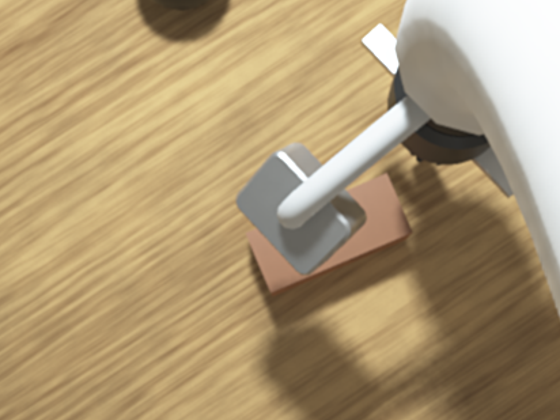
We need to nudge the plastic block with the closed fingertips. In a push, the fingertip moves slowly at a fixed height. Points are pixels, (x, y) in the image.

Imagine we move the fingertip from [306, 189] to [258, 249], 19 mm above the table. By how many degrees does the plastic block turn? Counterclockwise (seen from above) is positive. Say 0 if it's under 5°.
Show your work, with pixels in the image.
In the image, it goes mostly down.
The center of mass is at [328, 236].
The push's line passes left of the center of mass.
Pushing down, left of the center of mass, turns it counterclockwise.
Answer: 14
